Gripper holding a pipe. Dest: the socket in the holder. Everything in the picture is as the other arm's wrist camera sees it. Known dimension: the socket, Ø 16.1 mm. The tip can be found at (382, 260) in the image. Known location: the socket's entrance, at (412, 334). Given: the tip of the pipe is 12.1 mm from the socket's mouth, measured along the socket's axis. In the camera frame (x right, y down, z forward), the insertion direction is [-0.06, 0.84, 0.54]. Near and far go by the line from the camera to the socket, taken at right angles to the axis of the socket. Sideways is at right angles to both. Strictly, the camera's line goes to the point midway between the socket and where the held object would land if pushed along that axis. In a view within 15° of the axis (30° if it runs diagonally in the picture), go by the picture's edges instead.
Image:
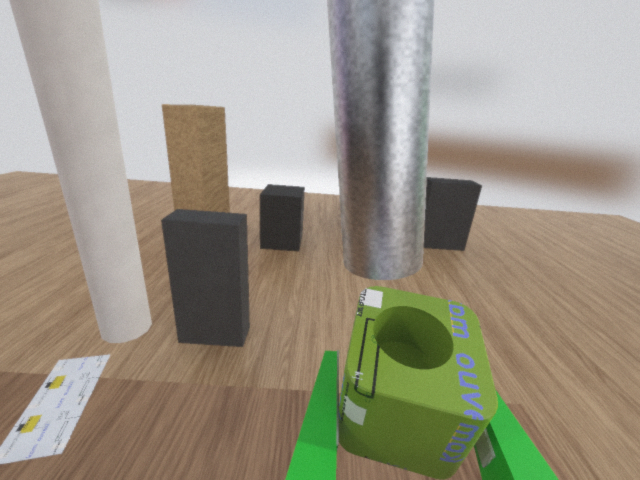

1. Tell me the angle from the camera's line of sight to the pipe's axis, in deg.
63.3°
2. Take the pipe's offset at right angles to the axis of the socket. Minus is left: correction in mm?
9.4 mm
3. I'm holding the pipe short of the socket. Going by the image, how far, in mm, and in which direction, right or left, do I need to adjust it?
9.4 mm, right
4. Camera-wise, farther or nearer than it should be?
Farther
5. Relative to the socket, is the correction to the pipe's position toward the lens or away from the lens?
Toward the lens
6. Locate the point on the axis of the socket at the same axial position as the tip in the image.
(426, 289)
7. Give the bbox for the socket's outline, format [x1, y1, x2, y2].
[373, 306, 453, 369]
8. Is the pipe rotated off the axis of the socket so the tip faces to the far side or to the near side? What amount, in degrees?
near side, 7.1°
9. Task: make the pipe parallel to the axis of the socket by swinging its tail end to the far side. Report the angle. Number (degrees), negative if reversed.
-7.1
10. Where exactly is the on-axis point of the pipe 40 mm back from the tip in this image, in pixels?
(379, 31)
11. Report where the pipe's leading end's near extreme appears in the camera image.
(373, 279)
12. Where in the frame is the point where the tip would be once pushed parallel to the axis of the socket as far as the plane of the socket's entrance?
(373, 303)
